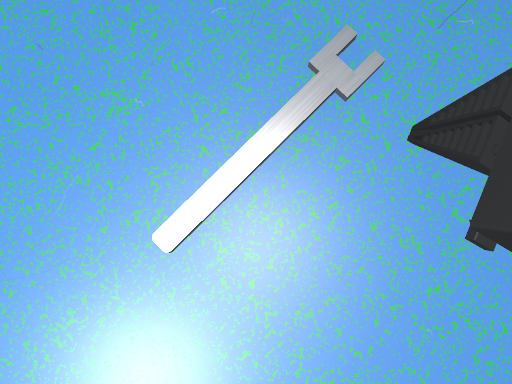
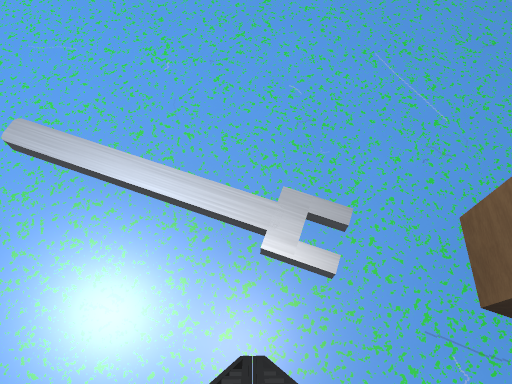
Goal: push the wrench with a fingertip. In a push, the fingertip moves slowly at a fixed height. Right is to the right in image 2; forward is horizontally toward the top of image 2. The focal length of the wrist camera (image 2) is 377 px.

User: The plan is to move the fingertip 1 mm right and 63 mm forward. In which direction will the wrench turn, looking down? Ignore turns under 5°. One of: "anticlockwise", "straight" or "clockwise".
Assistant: anticlockwise

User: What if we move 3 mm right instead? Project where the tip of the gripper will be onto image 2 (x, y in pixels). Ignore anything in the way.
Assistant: (261, 362)

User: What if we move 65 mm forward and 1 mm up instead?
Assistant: (253, 193)

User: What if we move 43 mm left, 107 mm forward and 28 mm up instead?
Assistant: (148, 73)
